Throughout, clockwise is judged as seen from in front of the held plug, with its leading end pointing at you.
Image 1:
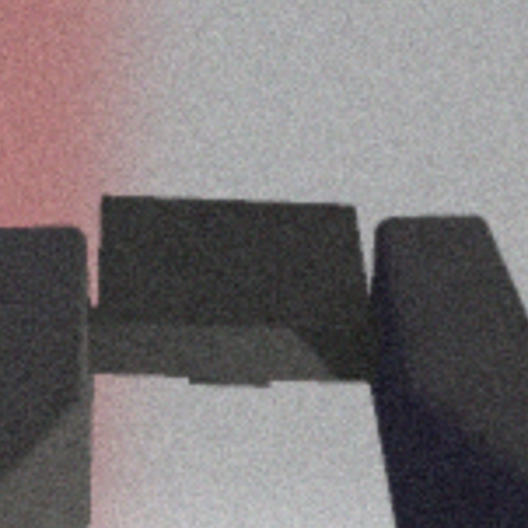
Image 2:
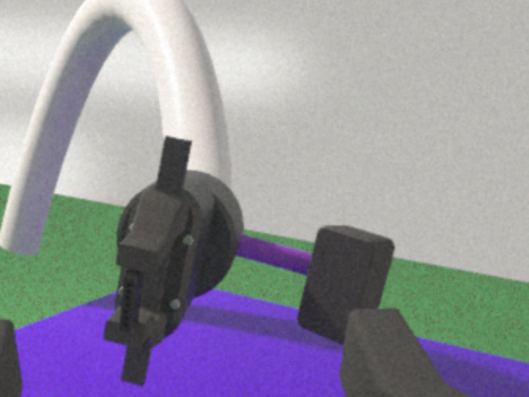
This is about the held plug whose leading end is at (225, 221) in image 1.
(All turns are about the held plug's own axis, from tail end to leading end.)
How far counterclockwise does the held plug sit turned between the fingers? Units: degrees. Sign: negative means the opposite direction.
4
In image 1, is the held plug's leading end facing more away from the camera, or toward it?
Away
